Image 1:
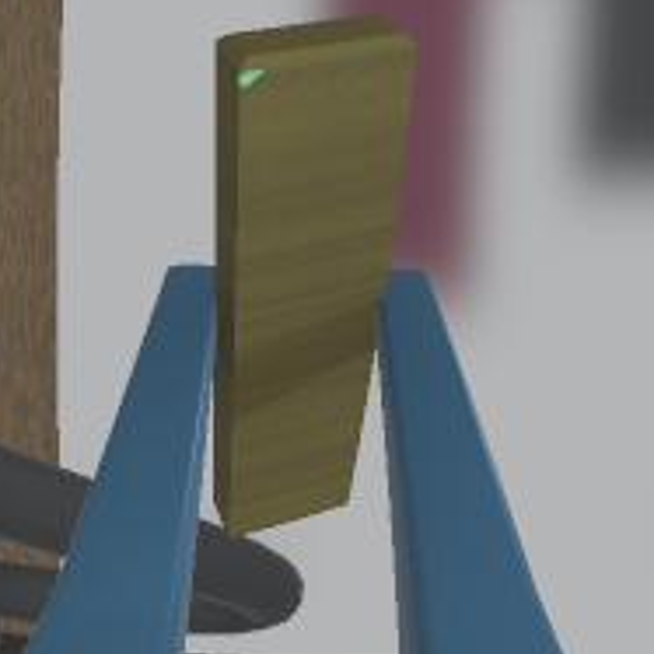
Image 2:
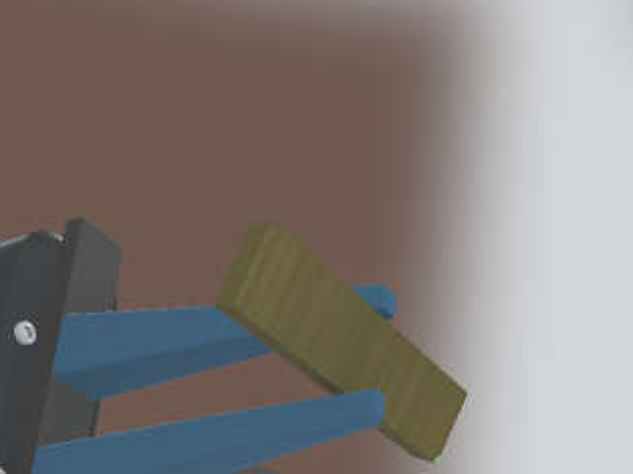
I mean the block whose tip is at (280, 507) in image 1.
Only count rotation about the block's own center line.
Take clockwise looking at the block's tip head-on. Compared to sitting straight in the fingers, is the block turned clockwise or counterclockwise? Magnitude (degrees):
Clockwise, 22 deg
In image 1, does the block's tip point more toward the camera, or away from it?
Away
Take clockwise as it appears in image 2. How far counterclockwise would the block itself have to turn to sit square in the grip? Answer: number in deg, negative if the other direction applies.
22
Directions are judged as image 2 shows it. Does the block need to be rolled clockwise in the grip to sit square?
No
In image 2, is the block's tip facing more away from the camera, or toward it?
Toward
